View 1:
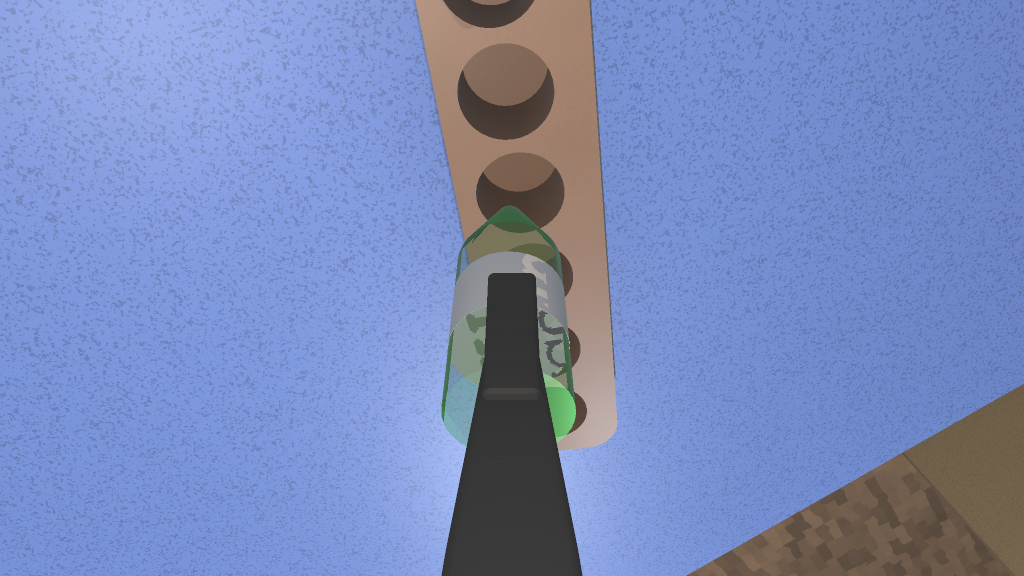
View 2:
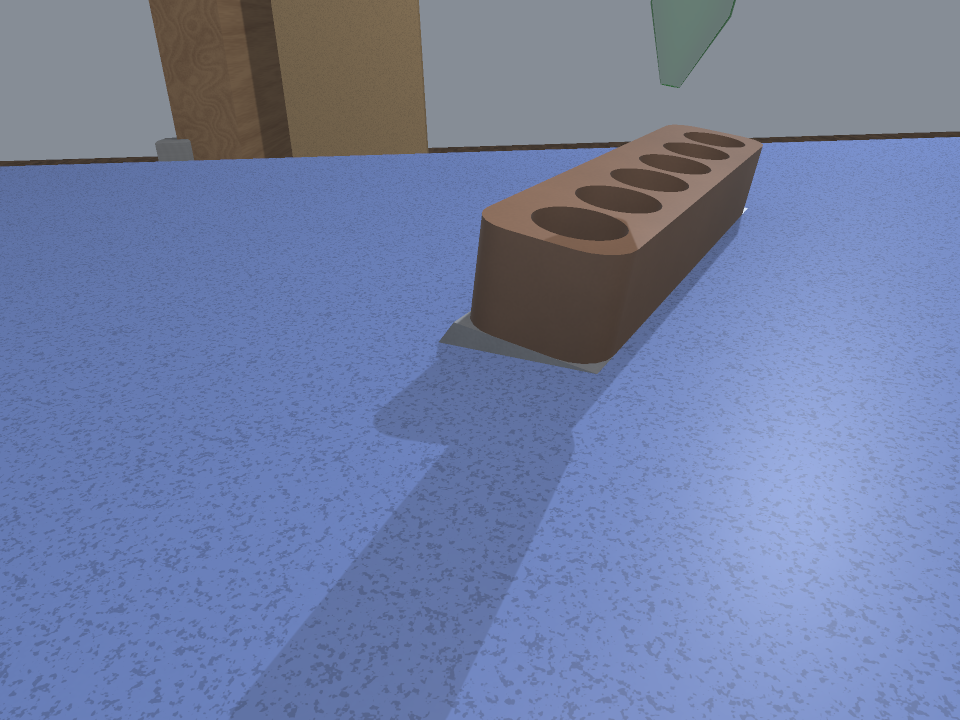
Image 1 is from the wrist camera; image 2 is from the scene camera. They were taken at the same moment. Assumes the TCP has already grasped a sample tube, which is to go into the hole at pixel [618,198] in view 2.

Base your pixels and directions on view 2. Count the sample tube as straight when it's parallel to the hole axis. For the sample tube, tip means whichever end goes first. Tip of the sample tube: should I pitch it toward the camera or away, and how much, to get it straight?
Away, 3°
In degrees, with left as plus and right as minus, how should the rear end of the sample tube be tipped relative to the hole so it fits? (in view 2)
+2°
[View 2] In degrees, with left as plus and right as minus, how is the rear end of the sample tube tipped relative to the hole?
-2°
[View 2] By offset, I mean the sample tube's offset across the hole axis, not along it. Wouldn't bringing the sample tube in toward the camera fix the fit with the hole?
Yes
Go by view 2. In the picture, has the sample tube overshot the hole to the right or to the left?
It has overshot to the right.
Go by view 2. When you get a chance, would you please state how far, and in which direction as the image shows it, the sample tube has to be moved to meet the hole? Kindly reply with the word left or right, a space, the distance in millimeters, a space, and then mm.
left 7.3 mm
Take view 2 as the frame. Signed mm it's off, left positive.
-7.3 mm
